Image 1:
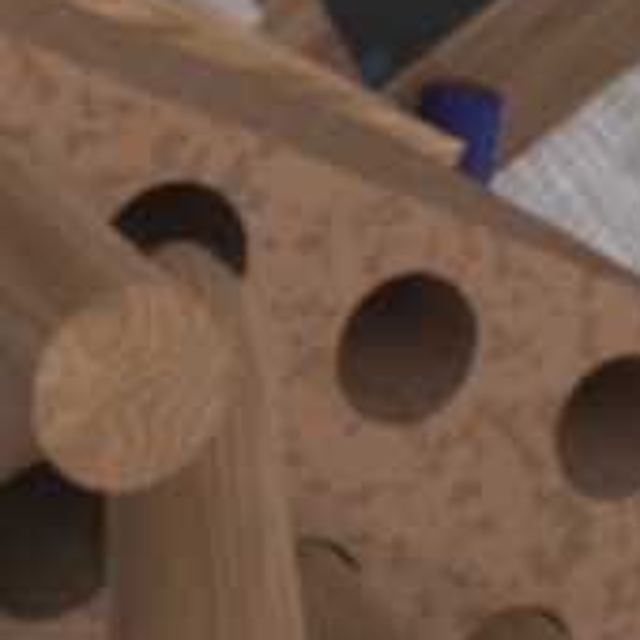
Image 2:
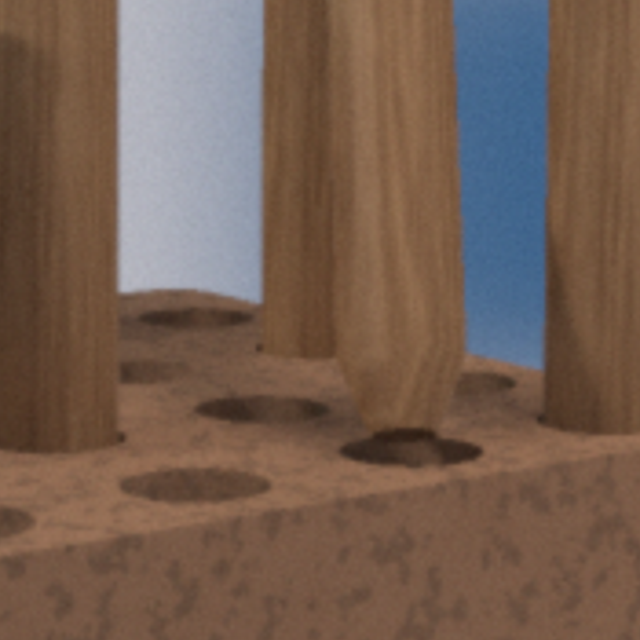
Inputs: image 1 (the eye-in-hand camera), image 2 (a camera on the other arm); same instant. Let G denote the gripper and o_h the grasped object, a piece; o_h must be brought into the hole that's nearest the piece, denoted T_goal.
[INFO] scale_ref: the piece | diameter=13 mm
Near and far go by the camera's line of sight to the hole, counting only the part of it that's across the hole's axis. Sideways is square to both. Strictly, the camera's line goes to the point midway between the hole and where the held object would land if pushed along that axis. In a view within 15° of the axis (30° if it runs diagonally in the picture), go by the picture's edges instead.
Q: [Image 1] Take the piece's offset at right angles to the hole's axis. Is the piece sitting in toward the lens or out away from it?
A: out

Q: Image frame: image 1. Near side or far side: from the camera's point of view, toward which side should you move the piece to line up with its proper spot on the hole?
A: Near side

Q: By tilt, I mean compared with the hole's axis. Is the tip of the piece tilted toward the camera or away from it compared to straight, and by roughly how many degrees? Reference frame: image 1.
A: Away from the camera, 7°

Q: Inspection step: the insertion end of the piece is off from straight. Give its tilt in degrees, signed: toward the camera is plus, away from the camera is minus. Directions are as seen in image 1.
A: -7°

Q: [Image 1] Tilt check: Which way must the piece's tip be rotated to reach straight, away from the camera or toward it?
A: The tip must be rotated 7° toward the camera.

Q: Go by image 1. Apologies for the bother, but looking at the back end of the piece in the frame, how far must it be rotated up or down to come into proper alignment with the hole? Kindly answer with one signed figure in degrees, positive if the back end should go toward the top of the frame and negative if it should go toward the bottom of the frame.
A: +24°
